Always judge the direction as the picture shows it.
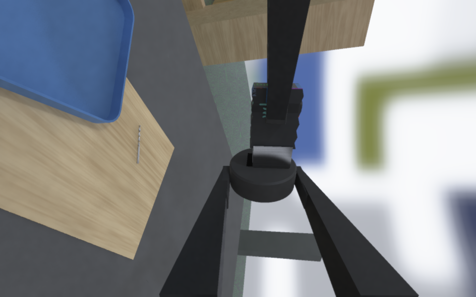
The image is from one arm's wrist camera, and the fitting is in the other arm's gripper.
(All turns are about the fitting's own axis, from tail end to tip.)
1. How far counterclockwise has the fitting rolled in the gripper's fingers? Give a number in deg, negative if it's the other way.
3
